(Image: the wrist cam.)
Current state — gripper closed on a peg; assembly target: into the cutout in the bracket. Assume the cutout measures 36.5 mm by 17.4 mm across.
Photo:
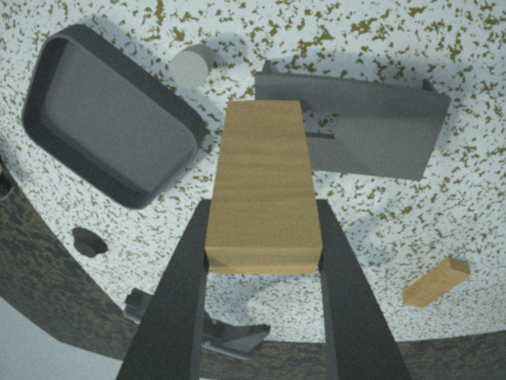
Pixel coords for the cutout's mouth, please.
[305, 123]
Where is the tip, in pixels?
[263, 114]
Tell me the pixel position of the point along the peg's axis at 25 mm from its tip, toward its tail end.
[263, 143]
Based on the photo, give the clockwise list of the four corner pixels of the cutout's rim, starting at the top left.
[273, 108], [338, 113], [334, 139], [272, 134]
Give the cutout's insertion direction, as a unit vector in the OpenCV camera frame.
[0.12, -0.71, 0.70]
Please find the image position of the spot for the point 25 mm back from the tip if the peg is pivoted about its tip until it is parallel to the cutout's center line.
[257, 140]
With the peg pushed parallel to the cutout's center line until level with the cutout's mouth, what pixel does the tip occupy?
[266, 103]
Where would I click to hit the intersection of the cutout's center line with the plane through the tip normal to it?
[304, 135]
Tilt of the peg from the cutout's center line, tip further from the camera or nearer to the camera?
Nearer
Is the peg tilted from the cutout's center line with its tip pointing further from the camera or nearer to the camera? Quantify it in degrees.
2° nearer
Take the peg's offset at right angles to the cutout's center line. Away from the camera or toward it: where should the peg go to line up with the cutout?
Away from it
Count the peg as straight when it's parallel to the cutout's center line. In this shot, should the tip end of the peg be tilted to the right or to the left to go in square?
It should be tilted to the right.
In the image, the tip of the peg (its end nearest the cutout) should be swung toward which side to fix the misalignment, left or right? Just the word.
right
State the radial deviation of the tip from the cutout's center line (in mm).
24.9
